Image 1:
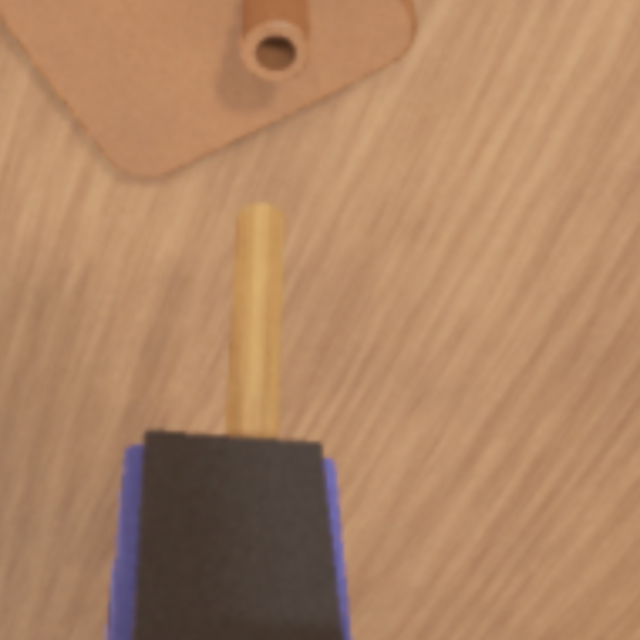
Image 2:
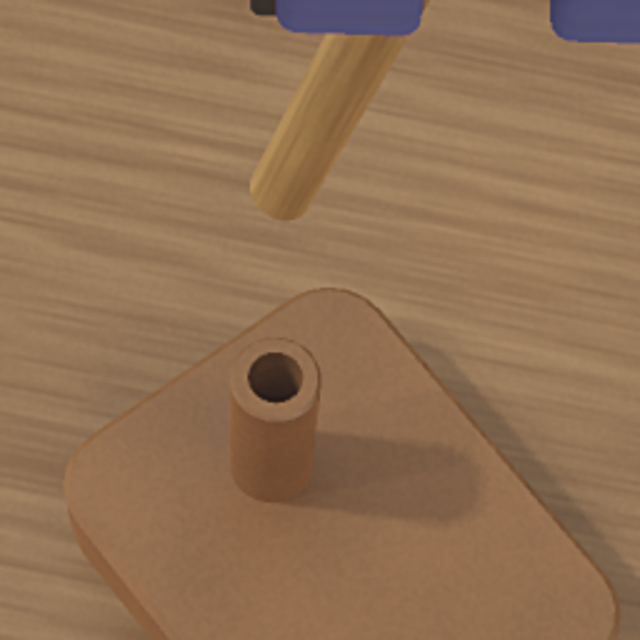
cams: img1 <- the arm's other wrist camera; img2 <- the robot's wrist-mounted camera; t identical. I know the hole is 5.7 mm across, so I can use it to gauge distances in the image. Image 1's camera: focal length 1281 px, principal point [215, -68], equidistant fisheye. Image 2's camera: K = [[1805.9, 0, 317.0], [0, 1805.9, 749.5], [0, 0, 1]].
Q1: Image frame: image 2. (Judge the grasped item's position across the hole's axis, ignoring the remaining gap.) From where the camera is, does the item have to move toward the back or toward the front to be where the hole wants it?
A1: back
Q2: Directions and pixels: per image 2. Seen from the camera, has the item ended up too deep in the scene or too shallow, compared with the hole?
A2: Too shallow
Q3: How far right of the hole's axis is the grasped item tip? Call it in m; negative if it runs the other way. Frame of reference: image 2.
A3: 0.000
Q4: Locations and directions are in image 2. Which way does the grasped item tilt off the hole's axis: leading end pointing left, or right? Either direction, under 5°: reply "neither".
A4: left
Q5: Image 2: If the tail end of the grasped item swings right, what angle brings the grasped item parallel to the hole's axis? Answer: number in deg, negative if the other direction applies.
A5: -16
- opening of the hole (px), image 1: [275, 53]
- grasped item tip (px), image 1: [260, 217]
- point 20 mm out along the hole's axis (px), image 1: [275, 134]
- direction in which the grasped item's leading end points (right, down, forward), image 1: [0.05, -0.65, 0.76]
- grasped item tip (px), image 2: [280, 192]
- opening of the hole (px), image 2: [275, 377]
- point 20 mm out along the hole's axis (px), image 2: [280, 280]
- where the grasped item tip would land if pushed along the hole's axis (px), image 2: [270, 393]
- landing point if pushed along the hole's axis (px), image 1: [263, 48]
